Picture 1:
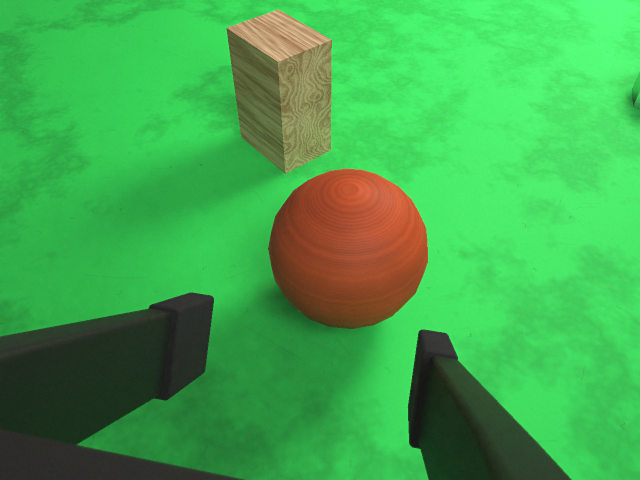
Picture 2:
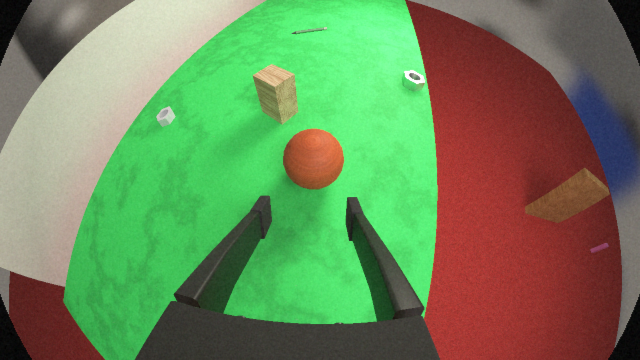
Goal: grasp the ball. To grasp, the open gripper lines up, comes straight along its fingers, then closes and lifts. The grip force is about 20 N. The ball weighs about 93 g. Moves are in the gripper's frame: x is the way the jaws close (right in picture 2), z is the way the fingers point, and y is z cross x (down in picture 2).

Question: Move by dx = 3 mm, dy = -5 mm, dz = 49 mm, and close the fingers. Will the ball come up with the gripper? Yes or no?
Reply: No
